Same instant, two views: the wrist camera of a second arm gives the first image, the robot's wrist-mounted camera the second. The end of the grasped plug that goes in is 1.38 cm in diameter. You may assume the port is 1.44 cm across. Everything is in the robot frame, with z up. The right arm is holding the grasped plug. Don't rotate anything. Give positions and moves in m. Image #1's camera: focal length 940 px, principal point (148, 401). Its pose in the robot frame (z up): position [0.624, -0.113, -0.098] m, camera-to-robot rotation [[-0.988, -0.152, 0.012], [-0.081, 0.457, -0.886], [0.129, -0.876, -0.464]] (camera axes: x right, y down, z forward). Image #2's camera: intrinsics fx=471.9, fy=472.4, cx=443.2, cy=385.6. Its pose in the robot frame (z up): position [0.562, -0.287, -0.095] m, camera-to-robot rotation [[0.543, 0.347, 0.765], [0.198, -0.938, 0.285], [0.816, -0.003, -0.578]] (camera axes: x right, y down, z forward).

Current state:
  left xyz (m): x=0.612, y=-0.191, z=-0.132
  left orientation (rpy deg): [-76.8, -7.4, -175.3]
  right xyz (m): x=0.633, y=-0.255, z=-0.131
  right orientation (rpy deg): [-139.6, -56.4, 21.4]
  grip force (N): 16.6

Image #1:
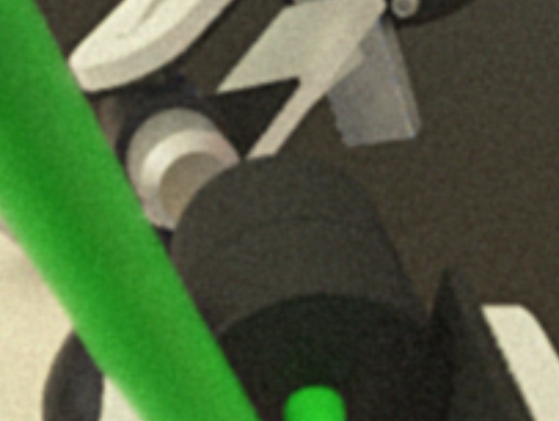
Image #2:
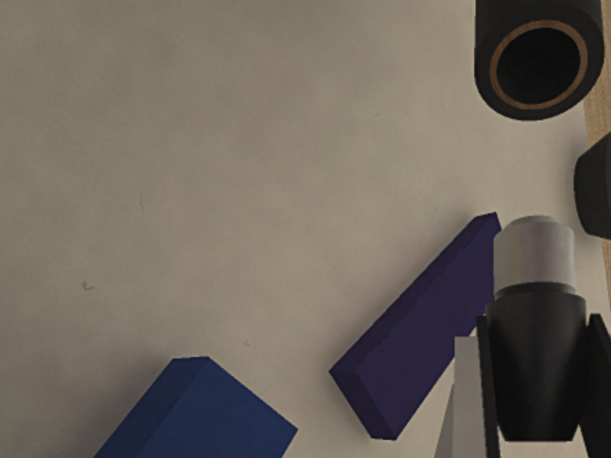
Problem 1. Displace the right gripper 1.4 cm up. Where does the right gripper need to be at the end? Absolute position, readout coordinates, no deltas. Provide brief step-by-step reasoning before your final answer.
Now at x=0.633, y=-0.255, z=-0.131
Move by x=0.000, y=0.000, z=0.014
x: 0.633 + 0.000 = 0.633
y: -0.255 + 0.000 = -0.255
z: -0.131 + 0.014 = -0.117
Answer: x=0.633, y=-0.255, z=-0.117
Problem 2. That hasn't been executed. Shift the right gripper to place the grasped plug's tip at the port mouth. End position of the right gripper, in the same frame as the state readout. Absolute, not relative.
x=0.624, y=-0.229, z=-0.130
